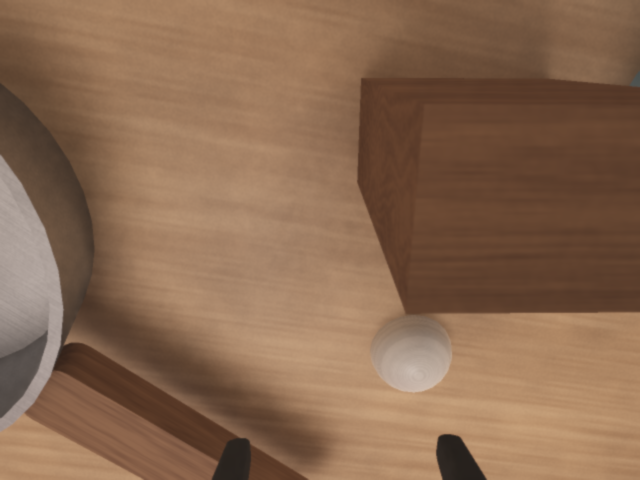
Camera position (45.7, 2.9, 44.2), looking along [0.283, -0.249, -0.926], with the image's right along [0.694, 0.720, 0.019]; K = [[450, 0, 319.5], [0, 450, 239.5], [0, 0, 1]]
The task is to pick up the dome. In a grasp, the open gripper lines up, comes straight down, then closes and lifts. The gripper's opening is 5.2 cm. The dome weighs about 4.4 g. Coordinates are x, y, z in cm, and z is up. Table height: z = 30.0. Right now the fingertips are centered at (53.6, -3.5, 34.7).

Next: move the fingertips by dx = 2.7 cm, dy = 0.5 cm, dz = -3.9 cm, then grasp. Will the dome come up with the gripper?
No.
